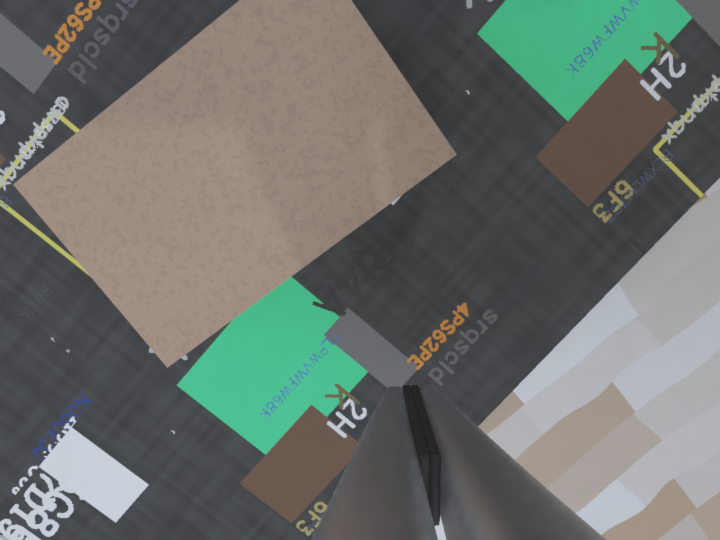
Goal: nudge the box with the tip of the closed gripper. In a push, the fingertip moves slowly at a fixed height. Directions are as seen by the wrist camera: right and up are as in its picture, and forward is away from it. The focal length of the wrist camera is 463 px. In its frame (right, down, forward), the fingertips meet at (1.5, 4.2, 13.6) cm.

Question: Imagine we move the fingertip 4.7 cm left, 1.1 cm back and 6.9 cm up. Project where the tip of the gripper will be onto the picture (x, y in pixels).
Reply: (239, 167)

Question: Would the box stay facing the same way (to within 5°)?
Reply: Yes

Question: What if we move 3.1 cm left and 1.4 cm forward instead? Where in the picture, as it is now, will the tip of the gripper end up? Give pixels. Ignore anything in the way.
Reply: (311, 398)

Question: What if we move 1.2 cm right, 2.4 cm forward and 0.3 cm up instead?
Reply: (437, 380)
